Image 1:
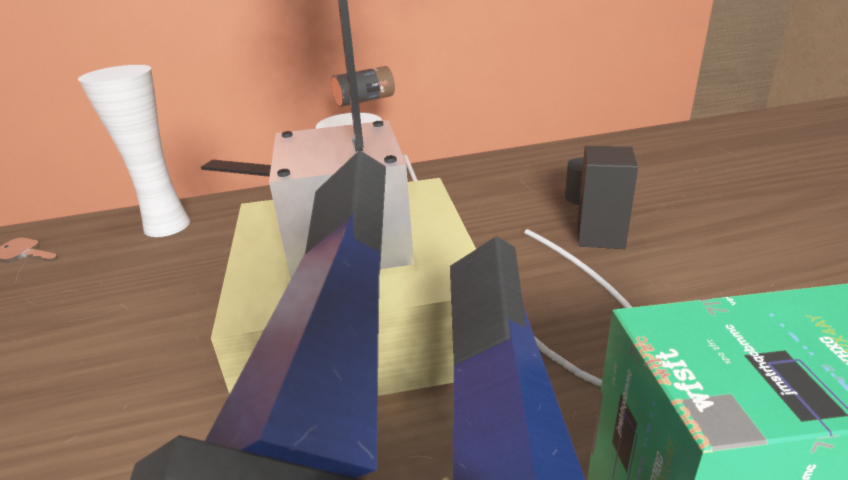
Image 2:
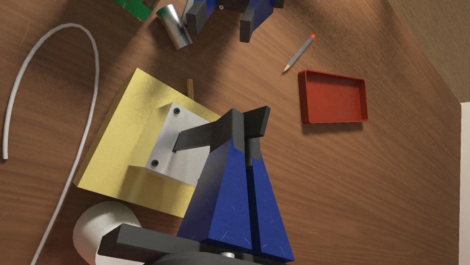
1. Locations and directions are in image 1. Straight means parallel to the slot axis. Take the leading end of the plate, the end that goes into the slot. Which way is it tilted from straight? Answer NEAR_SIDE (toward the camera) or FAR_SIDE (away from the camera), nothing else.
FAR_SIDE
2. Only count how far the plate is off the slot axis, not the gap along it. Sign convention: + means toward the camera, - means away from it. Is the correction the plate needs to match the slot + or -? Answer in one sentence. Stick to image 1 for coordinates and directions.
The correction is -.
